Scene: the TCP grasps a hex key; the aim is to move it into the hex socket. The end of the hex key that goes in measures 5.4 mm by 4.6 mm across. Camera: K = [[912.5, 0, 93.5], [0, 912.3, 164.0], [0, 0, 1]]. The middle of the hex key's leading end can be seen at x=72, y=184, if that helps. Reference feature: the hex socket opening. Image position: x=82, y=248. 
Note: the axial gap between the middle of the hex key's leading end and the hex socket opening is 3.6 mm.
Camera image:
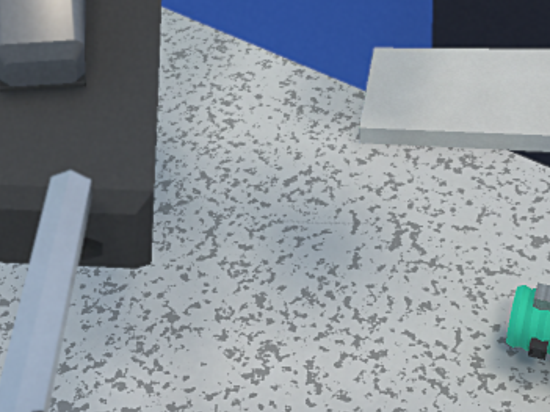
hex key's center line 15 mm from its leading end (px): x=49, y=285
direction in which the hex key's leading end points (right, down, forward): [0.14, -0.69, 0.71]
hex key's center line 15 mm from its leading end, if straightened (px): x=59, y=296
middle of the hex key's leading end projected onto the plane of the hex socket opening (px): x=74, y=160

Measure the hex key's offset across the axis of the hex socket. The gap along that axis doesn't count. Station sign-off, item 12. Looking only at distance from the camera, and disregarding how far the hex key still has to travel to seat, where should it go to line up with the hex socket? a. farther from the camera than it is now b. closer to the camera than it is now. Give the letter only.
a

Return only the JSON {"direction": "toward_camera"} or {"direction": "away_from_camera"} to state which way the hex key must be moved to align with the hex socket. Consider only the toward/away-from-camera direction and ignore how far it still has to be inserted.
{"direction": "away_from_camera"}

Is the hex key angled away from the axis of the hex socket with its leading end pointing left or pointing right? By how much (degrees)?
5° right

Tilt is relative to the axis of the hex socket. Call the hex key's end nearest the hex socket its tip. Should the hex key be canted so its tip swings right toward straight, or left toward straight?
Left

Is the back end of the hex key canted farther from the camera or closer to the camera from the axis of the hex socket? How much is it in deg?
7° closer

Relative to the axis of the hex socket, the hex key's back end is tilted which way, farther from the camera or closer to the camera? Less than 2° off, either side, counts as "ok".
closer
